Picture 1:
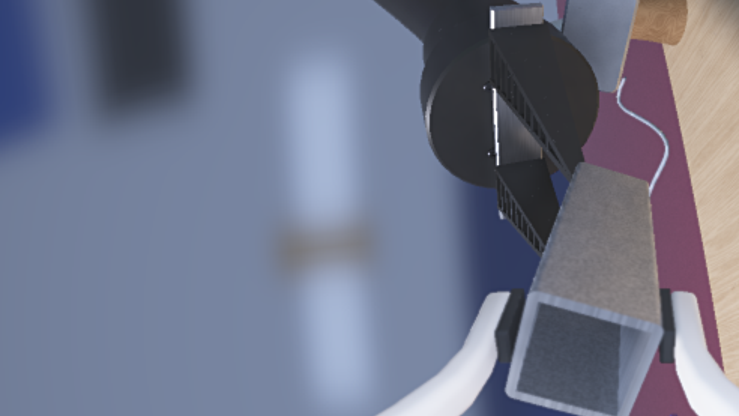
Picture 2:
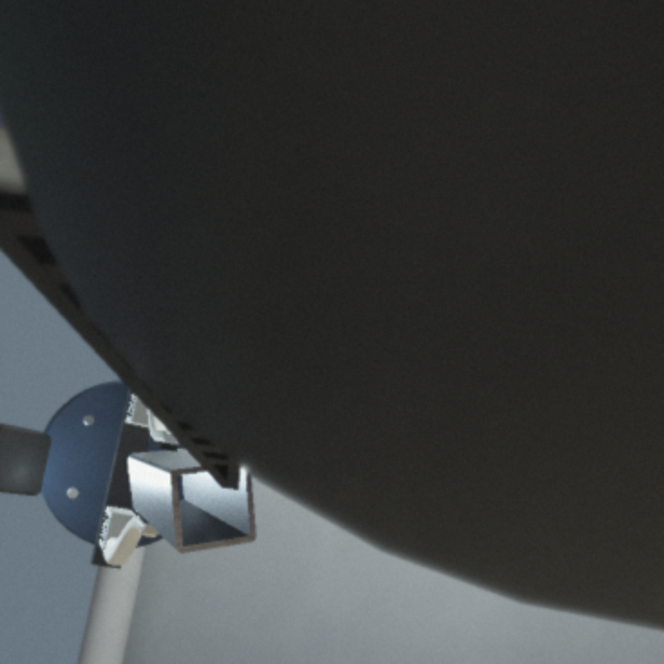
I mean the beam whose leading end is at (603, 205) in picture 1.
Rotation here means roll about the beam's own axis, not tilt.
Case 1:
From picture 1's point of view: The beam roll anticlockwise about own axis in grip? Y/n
No
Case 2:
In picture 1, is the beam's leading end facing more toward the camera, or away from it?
Away
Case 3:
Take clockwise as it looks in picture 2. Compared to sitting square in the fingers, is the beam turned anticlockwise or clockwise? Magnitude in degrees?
17.9° anticlockwise
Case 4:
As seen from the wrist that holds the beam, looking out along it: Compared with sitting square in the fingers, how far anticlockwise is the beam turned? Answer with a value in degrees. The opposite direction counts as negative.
-17.9
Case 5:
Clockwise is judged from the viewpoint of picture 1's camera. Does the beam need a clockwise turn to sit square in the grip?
No
